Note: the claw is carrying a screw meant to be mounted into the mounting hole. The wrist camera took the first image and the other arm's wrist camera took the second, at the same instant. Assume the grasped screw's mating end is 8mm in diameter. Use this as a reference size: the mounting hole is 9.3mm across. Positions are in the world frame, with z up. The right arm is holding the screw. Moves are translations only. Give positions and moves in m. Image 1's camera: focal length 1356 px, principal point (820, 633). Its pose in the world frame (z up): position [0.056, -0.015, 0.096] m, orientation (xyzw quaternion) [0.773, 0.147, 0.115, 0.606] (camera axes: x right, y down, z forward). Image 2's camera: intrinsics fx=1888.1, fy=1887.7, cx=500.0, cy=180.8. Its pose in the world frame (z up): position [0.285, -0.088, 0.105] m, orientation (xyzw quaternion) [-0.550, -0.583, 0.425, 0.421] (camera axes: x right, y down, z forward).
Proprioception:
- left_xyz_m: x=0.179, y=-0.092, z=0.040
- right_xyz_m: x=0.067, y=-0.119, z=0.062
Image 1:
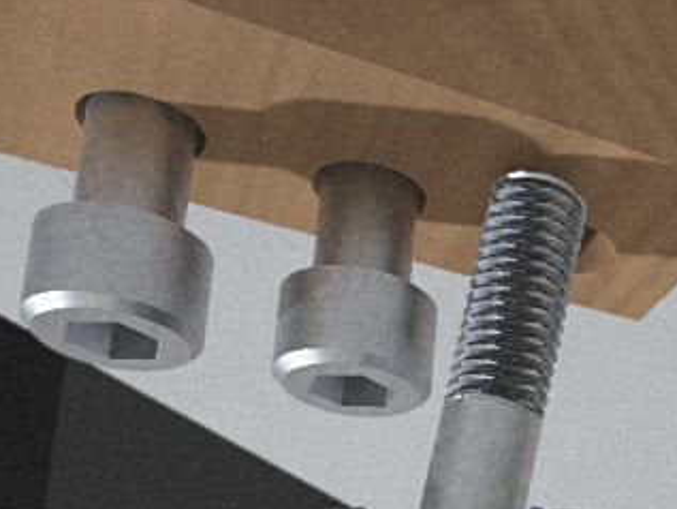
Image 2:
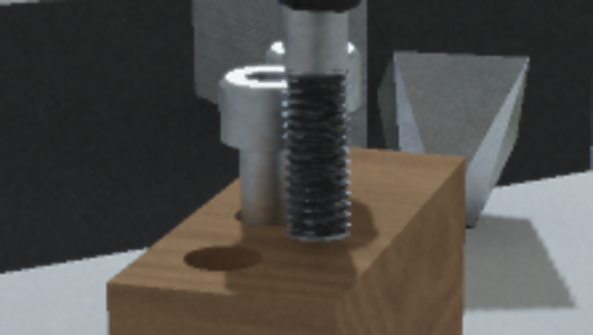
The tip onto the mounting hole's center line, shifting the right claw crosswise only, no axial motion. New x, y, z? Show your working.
Now at x=0.067, y=-0.119, z=0.062
Move by x=0.004, y=-0.011, z=0.000
x: 0.067 + 0.004 = 0.071
y: -0.119 - 0.011 = -0.130
z: 0.062 + 0.000 = 0.062
Final answer: x=0.071, y=-0.130, z=0.062
